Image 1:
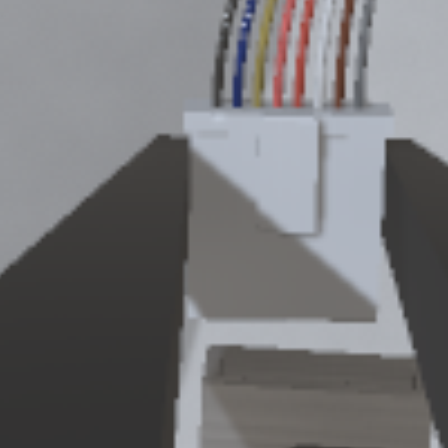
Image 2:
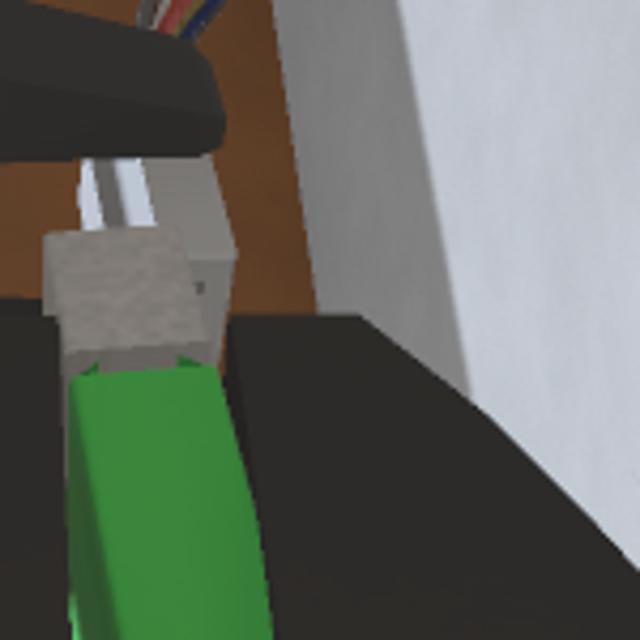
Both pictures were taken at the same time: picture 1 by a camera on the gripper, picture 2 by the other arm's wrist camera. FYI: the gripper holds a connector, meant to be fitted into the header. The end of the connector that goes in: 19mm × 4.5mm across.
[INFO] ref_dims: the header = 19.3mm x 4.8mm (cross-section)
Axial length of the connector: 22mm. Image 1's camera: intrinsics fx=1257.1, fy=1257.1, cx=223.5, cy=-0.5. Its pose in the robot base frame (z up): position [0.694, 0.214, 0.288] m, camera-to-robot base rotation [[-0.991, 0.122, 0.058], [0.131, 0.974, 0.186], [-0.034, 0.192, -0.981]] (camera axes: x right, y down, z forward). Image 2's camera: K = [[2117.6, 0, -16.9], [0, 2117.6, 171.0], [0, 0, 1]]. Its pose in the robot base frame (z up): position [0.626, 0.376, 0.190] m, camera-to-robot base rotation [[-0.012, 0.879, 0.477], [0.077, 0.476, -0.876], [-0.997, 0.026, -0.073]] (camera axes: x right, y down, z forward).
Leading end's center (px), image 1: [281, 312]
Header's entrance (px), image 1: [317, 370]
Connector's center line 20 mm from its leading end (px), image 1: [287, 123]
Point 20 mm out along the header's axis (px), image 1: [327, 178]
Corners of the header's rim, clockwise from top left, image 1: [221, 351], [414, 364], [417, 389], [218, 375]
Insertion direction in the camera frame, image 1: [-0.03, 0.98, 0.22]
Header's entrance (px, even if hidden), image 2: [106, 373]
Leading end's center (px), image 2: [181, 375]
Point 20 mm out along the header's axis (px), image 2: [63, 166]
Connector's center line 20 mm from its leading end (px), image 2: [137, 178]
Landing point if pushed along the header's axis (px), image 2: [191, 413]
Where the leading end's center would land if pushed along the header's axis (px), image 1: [279, 342]
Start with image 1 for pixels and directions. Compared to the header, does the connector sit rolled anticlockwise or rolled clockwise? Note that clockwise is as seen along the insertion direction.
Anticlockwise
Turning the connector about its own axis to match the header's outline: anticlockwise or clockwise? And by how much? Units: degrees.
Clockwise, 4°
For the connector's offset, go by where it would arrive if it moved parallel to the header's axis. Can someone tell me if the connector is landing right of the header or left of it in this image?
It's landing left of it.
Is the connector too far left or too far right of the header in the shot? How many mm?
Left, 3.9 mm
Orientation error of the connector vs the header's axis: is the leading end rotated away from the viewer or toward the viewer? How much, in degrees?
Toward, 1°
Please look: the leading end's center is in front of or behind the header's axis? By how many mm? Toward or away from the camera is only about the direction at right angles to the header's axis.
Behind, 5.2 mm
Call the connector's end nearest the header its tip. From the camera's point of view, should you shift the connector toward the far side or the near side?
The near side
